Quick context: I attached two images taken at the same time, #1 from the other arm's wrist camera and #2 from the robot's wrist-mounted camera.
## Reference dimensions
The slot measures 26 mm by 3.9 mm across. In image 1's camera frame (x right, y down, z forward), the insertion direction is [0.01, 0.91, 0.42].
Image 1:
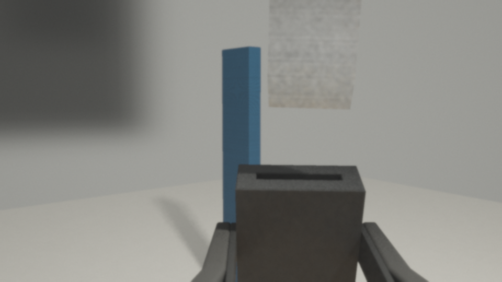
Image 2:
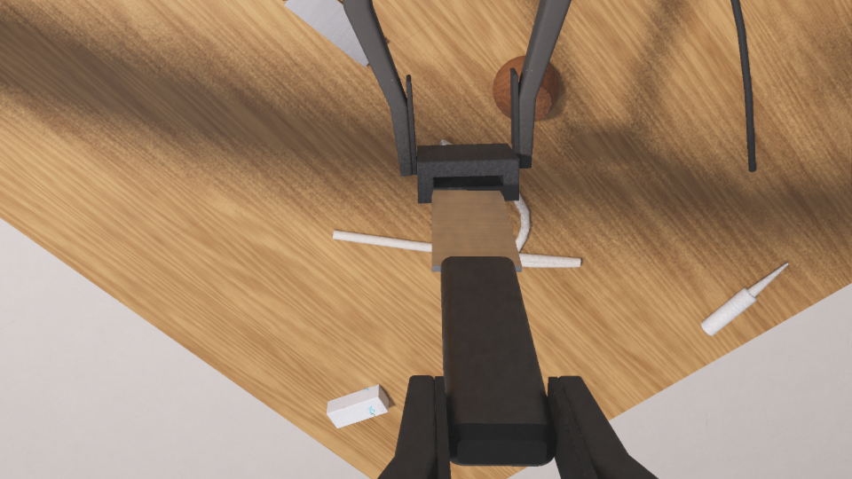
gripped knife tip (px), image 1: (309, 107)
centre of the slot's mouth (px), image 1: (298, 176)
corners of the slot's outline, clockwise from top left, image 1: (256, 172), (340, 173), (342, 180), (255, 178)
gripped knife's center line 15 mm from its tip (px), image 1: (312, 54)
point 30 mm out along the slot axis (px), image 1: (302, 81)
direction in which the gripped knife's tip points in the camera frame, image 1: [-0.01, 0.95, 0.31]
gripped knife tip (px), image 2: (466, 191)
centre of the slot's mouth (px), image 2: (468, 181)
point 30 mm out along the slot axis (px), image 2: (473, 198)
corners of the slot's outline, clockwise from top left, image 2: (433, 177), (503, 175), (503, 185), (433, 187)
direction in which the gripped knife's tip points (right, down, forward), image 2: [0.01, -0.37, 0.93]
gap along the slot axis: 0.023 m
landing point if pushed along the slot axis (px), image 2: (463, 179)
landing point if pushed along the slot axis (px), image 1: (305, 177)

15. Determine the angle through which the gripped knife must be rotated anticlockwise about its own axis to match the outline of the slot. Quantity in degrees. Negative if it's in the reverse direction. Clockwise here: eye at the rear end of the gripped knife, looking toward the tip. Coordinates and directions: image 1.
2

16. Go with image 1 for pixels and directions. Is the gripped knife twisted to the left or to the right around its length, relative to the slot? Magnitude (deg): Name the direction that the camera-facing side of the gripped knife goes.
left, 2°

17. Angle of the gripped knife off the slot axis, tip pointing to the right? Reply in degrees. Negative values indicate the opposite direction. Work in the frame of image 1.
0

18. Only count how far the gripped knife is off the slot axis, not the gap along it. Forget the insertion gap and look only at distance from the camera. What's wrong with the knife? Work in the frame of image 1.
Too close to the camera.

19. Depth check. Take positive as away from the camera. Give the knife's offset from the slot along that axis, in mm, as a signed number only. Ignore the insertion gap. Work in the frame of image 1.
-1

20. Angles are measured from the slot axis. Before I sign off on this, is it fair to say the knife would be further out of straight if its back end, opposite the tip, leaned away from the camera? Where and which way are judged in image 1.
Yes

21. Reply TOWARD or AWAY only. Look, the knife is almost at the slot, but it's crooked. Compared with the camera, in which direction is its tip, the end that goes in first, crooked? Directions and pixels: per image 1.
TOWARD

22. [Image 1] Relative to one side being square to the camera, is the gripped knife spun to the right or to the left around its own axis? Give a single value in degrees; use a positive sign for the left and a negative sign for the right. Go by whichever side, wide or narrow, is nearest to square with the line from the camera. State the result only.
-4

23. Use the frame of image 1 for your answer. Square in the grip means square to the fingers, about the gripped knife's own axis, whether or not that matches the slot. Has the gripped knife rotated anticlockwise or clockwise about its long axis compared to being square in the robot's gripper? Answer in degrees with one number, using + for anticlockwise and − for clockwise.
0

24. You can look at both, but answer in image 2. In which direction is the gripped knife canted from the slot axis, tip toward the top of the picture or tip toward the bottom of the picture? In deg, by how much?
up, 7°

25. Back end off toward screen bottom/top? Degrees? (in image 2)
Toward screen bottom, 7°
